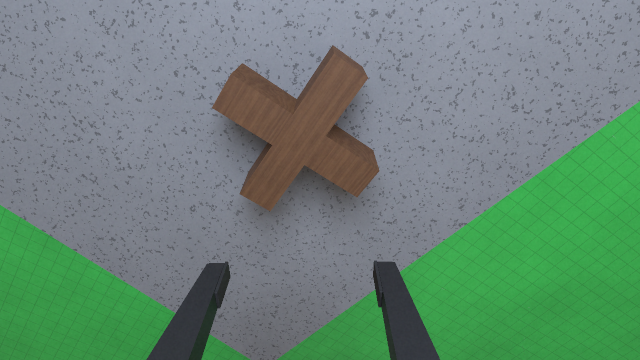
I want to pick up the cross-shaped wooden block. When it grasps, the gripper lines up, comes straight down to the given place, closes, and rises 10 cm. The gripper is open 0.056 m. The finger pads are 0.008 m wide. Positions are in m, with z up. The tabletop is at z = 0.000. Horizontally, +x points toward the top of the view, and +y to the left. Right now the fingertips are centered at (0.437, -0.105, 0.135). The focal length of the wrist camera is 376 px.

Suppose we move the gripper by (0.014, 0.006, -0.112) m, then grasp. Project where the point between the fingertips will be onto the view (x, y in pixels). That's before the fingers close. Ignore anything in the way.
(301, 133)

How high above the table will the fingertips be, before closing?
0.023 m

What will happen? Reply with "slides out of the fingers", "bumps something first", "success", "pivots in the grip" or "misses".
success
